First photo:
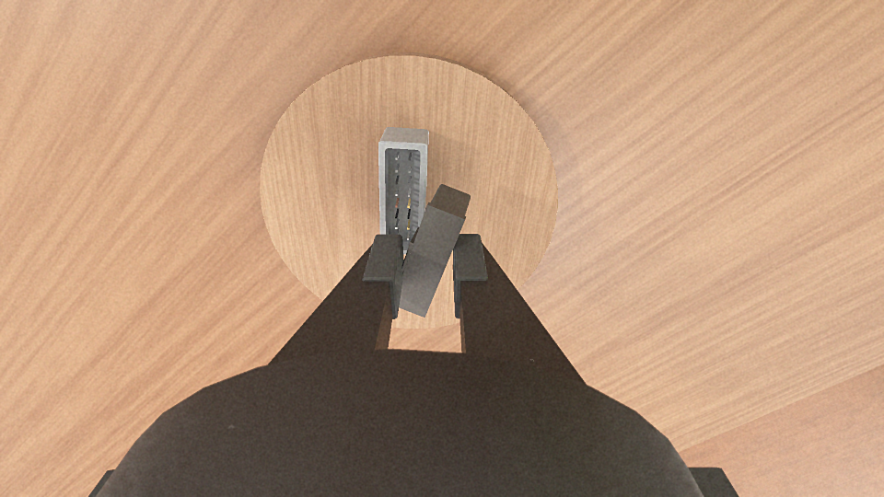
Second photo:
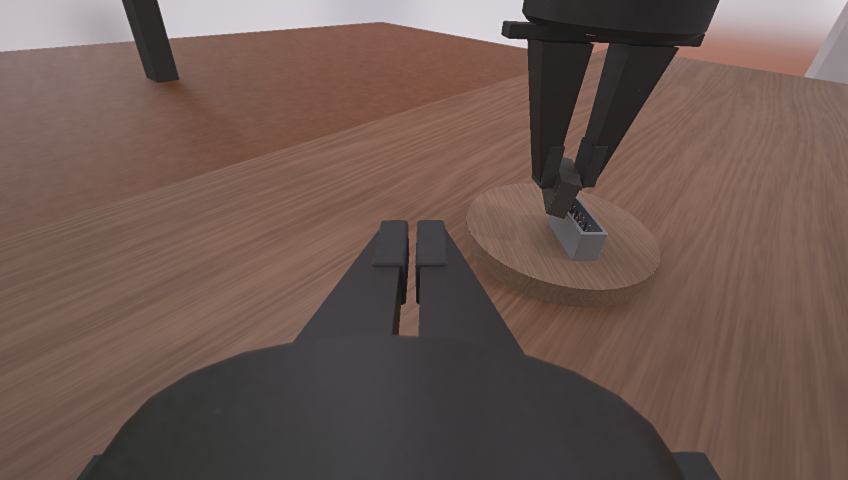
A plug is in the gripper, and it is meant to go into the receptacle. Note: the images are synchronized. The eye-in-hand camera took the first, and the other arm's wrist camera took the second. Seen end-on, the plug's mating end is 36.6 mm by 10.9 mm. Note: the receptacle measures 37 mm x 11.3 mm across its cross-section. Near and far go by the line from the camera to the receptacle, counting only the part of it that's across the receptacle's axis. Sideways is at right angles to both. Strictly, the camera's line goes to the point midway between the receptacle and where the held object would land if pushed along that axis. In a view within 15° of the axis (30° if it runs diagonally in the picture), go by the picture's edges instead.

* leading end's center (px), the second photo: (551, 201)
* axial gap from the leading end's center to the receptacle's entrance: 1.9 mm
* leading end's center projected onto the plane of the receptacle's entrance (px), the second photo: (551, 203)
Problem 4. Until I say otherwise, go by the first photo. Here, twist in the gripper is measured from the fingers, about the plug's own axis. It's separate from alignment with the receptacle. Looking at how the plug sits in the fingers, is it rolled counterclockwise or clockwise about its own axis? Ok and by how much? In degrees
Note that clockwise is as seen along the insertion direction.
19 deg clockwise
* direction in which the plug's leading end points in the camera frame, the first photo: [0.17, -0.47, 0.87]
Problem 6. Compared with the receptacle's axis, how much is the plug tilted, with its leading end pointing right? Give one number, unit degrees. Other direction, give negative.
10
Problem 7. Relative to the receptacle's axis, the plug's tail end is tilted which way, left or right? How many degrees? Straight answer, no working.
10 deg left
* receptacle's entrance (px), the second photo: (579, 213)
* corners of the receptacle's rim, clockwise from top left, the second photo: (557, 197), (575, 197), (603, 231), (583, 231)
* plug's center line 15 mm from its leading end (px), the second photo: (562, 178)
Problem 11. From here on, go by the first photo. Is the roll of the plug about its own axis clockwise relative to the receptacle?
yes
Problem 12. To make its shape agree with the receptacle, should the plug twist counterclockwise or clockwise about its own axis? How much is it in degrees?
15 deg counterclockwise
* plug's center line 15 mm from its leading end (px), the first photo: (429, 256)
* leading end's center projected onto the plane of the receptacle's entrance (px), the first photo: (438, 232)
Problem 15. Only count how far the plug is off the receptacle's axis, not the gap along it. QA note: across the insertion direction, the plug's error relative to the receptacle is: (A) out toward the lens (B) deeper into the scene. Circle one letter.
B
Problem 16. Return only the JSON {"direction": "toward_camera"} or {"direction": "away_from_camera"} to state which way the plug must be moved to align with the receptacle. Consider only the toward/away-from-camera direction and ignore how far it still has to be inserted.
{"direction": "toward_camera"}
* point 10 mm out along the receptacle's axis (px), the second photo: (584, 198)
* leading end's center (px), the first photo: (438, 235)
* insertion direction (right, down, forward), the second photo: [-0.06, 0.82, 0.57]
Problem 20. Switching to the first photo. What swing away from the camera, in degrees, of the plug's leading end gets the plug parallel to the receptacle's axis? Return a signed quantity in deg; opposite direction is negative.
-1
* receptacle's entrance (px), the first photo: (402, 203)
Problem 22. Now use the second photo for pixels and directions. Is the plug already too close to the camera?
No
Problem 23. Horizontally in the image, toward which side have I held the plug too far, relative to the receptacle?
The left.
